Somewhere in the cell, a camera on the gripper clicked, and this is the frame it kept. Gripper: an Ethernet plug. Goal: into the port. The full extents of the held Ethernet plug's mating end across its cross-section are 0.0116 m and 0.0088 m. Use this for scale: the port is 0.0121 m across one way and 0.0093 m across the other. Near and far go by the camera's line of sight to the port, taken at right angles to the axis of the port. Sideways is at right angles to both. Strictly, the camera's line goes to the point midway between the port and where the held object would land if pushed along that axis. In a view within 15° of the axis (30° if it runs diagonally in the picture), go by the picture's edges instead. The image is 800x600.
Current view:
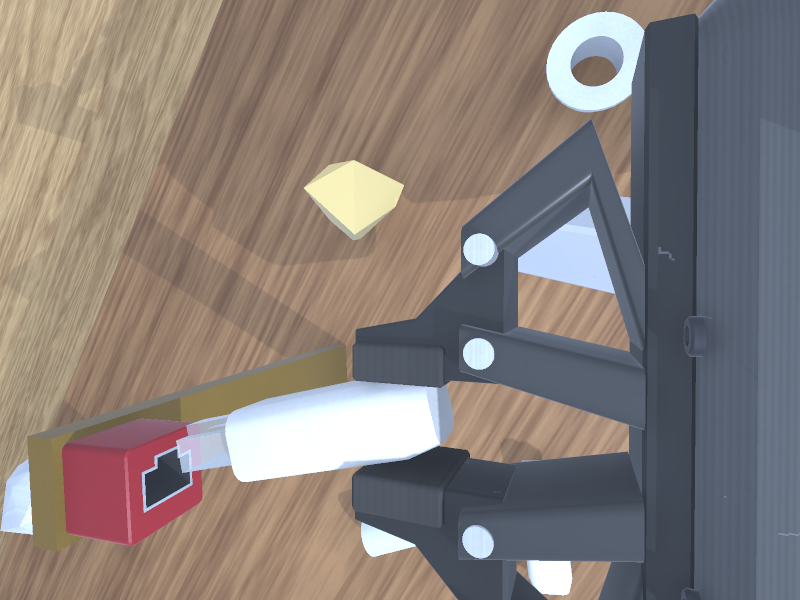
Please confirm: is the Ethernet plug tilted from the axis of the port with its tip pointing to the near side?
No
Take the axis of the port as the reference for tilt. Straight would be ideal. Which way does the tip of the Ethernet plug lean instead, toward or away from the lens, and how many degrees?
Away from the lens, 5°
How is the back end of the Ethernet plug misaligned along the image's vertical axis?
Tilted up
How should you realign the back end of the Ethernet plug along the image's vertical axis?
Tilt it down
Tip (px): (199, 447)
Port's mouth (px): (168, 479)
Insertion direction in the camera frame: [-0.95, 0.02, 0.30]
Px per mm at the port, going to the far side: 3.4
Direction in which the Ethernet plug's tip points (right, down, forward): [-0.92, 0.24, 0.30]
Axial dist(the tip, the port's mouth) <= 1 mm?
No
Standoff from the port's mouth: 7.9 mm
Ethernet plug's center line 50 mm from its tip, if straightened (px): (422, 468)
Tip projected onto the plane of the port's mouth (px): (170, 444)
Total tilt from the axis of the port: 12°
